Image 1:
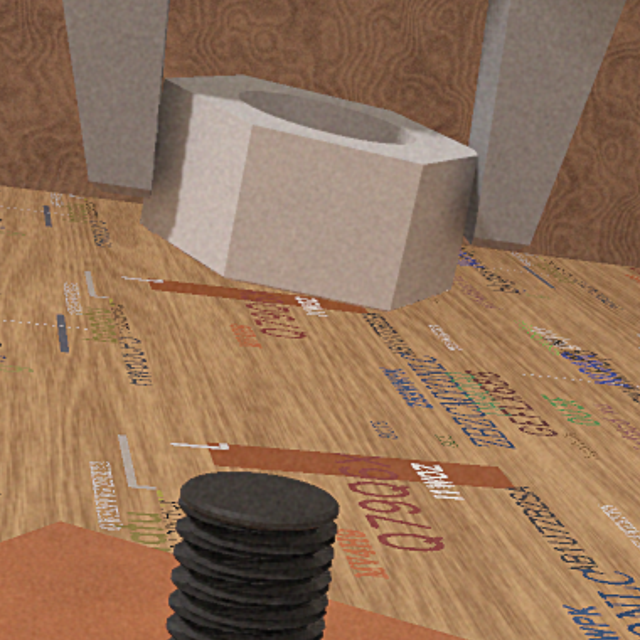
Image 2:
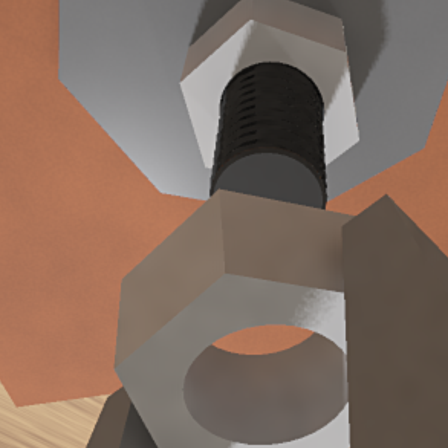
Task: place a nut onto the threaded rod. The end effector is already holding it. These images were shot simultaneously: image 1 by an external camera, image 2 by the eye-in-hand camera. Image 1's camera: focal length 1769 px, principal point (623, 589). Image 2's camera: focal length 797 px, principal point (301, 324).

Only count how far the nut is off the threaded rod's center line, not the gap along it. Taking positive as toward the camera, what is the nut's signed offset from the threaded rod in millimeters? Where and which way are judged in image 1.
-2.3 mm
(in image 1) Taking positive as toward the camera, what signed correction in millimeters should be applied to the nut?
+2.3 mm
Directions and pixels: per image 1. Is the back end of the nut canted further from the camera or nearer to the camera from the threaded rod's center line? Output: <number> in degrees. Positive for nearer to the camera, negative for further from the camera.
+4.0
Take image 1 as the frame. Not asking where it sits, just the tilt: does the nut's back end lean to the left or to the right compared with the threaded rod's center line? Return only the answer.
right
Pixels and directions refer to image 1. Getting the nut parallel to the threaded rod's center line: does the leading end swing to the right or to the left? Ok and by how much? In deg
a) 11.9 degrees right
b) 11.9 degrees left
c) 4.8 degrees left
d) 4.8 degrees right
d
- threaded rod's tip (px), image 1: (261, 493)
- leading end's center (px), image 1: (299, 259)
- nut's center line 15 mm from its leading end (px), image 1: (324, 134)
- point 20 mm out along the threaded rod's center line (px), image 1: (279, 333)
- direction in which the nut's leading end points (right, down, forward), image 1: [-0.26, 0.89, 0.36]
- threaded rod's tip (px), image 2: (268, 201)
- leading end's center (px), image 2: (258, 299)
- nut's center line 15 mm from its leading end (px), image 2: (268, 377)
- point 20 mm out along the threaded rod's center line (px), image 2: (264, 275)
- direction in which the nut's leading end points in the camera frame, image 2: [-0.12, -0.66, 0.75]
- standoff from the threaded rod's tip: 28.6 mm
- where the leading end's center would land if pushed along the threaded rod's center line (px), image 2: (264, 188)
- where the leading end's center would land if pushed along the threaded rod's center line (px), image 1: (272, 489)
